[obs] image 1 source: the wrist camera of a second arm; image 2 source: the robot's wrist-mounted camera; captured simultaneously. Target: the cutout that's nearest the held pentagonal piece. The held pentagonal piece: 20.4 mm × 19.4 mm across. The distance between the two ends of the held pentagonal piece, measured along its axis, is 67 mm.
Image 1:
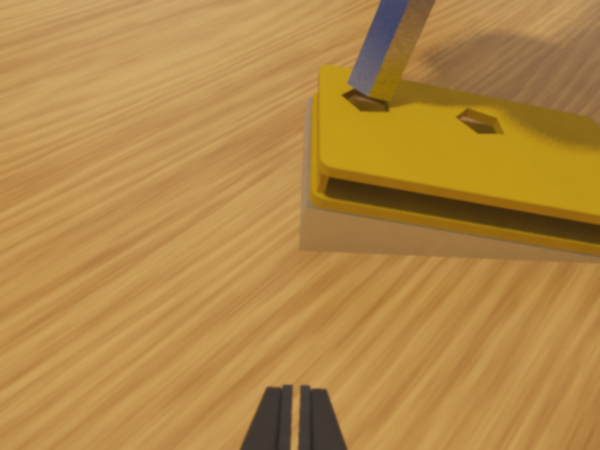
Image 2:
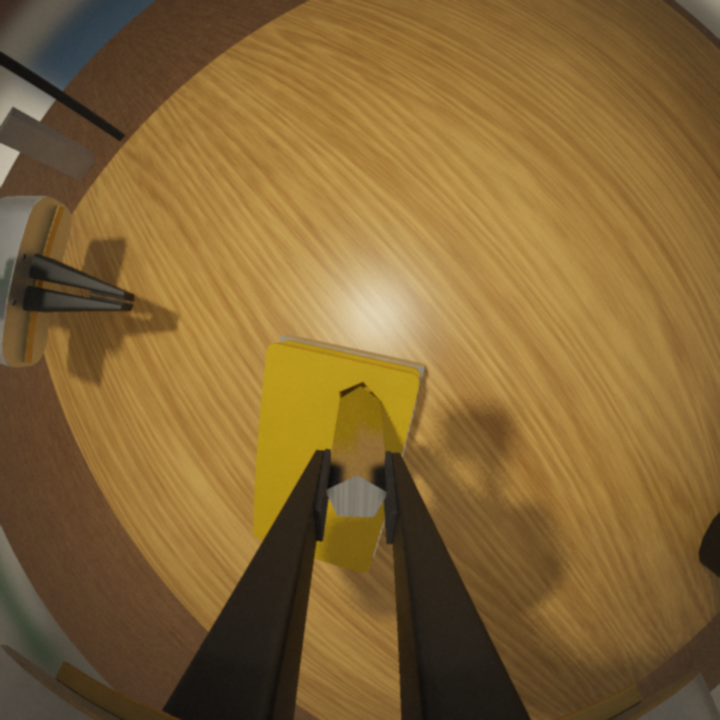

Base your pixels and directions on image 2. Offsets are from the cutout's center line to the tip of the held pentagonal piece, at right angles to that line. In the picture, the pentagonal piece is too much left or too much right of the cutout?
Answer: Too much right
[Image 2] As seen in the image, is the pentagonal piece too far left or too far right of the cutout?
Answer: Too far right
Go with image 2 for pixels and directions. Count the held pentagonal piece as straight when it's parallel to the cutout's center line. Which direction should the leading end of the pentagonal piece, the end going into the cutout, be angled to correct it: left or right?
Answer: right
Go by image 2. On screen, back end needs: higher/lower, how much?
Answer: Higher, 11°
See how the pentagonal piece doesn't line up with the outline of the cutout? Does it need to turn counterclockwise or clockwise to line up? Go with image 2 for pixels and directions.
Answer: clockwise
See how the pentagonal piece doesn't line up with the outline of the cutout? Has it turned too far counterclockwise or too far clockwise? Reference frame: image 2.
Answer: counterclockwise
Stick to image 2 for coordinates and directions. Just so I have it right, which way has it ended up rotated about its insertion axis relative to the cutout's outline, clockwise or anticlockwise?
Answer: Anticlockwise
